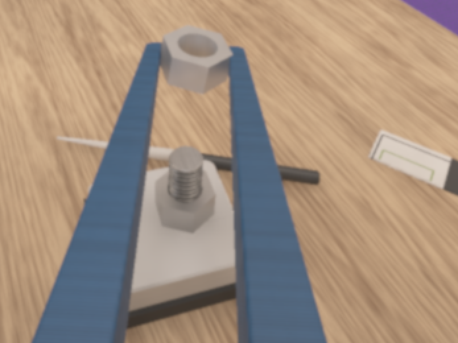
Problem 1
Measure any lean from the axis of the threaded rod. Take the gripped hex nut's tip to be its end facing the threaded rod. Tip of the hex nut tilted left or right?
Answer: Left
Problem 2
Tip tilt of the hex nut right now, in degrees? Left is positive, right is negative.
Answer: +7.3°
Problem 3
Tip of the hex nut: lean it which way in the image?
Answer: Right
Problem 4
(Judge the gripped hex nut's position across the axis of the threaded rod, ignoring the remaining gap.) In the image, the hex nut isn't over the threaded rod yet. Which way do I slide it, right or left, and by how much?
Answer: Left, 0.8 mm
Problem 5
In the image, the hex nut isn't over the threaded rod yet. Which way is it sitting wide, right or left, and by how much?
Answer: Right, 0.8 mm
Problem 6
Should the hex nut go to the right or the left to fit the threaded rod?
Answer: It should go to the left.
